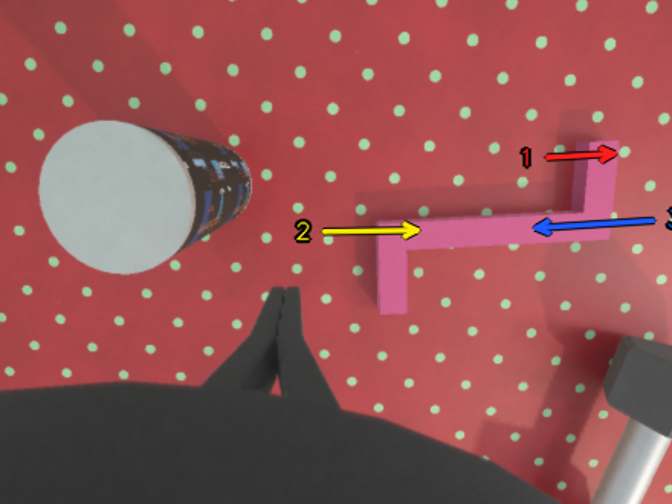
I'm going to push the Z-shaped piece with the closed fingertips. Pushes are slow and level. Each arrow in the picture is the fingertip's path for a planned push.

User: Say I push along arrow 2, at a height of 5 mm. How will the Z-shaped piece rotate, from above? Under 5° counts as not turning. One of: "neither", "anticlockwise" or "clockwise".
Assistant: neither
